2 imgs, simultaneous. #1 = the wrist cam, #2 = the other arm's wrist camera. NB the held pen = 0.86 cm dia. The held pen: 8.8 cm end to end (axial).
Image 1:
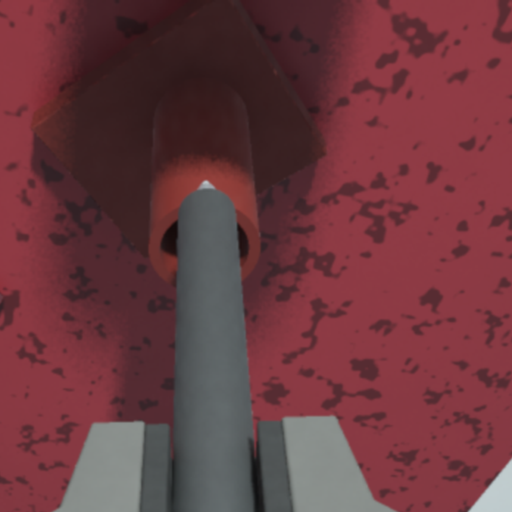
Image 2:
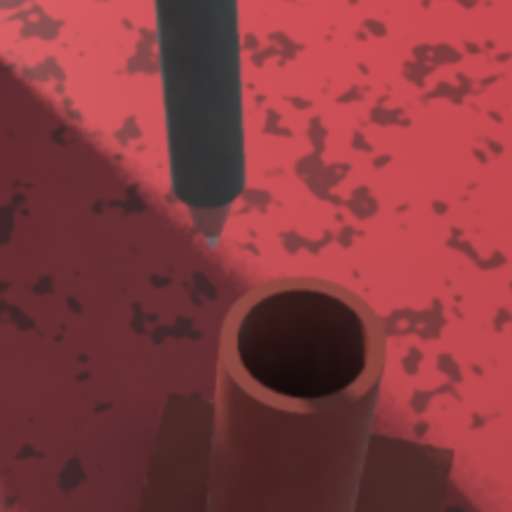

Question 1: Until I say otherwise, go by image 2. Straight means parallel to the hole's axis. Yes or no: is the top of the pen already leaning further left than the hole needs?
yes
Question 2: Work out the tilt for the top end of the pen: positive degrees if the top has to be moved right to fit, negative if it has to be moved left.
+6°
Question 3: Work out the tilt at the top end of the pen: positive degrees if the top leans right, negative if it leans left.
-6°
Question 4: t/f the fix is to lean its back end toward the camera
true
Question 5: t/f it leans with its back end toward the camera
false
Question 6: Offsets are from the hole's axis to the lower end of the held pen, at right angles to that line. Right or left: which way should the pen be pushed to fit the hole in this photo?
It should be pushed to the right.
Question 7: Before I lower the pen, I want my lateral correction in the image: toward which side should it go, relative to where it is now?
The right.
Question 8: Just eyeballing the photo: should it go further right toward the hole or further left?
It should go further right.
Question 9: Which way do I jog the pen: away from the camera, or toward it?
toward
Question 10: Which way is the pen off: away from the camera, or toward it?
away
